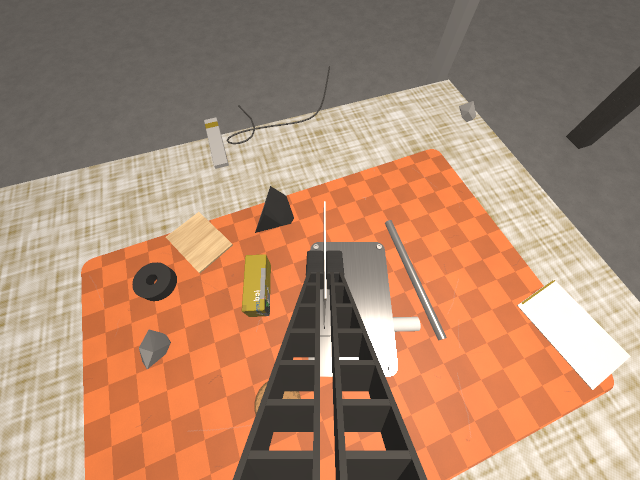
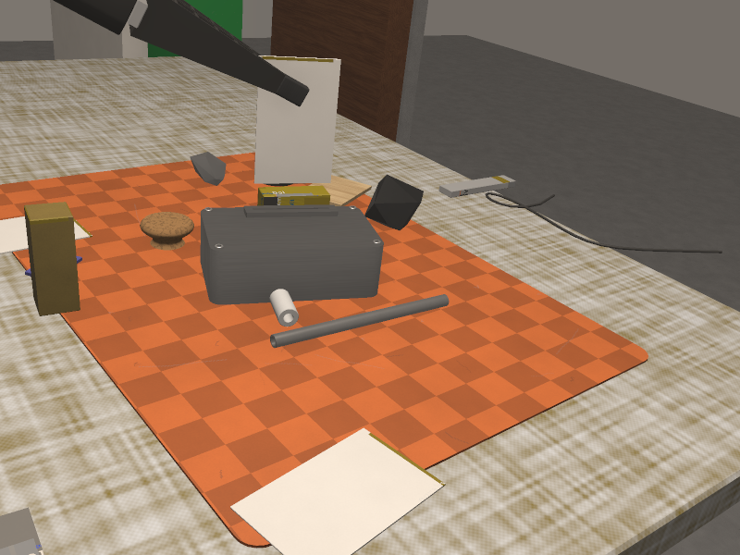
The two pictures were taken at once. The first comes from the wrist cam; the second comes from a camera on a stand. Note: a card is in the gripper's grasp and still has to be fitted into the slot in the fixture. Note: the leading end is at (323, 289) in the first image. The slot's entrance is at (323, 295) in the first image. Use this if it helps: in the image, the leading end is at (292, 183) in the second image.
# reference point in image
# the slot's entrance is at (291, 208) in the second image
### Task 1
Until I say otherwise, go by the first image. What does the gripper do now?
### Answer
It's lined up and straight, so push it straight in.
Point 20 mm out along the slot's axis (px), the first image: (323, 289)
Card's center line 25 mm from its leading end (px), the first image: (324, 280)
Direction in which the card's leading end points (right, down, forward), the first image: [0.00, 0.43, 0.90]
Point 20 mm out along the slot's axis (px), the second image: (293, 181)
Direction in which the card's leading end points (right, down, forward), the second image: [-0.10, 0.89, 0.45]
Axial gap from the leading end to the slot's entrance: 19 mm
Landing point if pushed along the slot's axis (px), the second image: (291, 208)
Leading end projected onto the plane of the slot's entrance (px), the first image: (323, 295)
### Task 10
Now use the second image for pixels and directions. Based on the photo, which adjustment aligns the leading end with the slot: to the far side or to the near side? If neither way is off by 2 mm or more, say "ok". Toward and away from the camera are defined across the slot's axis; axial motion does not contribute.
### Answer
ok
